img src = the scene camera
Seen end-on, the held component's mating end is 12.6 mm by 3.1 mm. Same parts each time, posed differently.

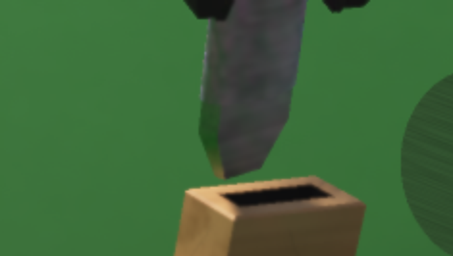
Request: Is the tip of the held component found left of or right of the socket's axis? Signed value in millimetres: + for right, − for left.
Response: -5.1
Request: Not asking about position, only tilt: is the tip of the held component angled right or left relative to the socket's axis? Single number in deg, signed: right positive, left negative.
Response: +3
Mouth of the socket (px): (276, 195)

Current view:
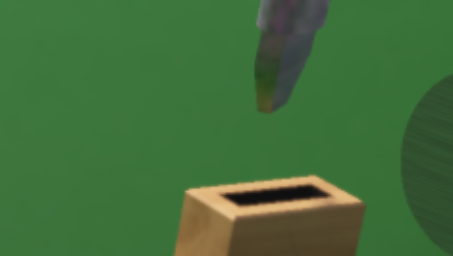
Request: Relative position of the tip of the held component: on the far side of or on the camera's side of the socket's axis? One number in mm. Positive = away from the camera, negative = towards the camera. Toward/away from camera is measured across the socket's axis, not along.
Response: +2.8
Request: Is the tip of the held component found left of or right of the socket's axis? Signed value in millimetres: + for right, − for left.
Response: -2.5
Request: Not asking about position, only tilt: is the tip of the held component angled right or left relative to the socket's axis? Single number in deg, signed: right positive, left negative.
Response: -2
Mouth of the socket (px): (276, 195)

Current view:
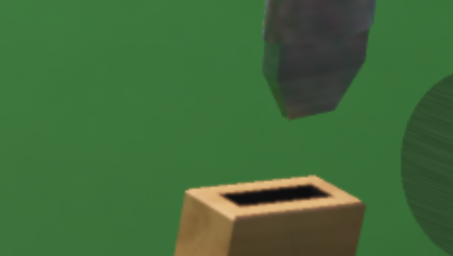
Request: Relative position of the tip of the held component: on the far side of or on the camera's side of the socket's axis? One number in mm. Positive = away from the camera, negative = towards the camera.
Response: +2.8
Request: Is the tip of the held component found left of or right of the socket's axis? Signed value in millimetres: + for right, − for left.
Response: +1.9
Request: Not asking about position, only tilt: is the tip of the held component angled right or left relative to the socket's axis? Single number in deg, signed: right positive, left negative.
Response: +4
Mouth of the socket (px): (276, 195)

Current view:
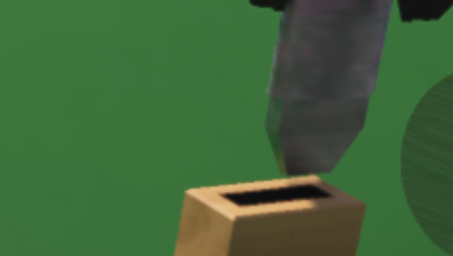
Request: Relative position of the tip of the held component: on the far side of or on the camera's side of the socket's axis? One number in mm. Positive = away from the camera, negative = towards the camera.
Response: +7.1
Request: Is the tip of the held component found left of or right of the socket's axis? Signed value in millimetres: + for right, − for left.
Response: +2.9
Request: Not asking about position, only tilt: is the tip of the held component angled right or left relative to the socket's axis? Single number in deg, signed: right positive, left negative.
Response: 0
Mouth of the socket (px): (276, 195)

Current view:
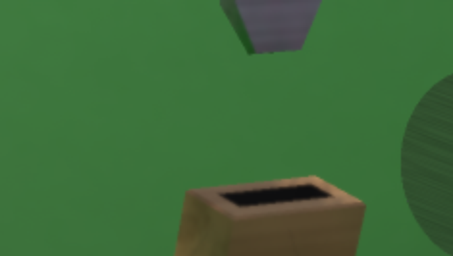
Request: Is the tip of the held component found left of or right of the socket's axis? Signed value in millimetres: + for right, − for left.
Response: -3.4
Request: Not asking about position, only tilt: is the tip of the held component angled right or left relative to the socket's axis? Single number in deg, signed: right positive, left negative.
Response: +13
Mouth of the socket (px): (276, 195)

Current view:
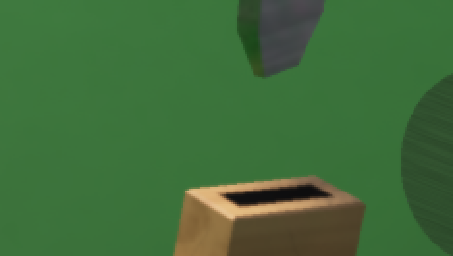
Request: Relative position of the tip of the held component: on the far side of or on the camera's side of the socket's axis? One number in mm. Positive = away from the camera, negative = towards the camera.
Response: -5.5
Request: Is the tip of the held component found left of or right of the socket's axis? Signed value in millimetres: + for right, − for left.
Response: -2.8
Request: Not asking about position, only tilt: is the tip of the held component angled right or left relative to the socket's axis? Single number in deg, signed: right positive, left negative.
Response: +5
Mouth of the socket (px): (276, 195)

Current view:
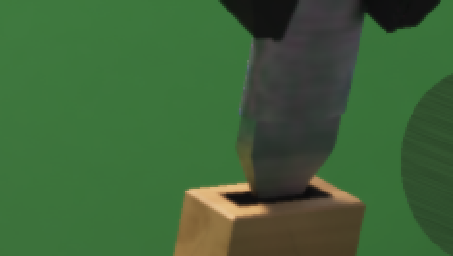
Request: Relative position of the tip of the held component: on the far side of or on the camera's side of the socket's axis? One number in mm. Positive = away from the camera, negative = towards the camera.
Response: 0.0
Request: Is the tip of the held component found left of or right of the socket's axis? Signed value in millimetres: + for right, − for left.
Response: 0.0
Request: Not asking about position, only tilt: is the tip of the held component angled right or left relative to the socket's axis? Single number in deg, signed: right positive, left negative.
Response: 0
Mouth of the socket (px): (276, 195)
